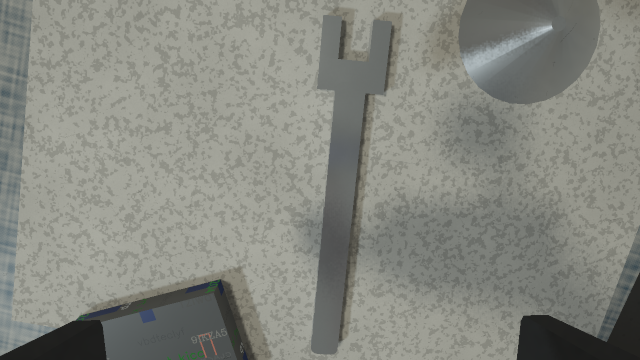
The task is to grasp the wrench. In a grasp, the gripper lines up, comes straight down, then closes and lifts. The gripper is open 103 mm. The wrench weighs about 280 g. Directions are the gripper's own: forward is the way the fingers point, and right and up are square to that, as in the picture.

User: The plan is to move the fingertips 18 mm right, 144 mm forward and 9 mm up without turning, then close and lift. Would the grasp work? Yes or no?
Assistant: Yes
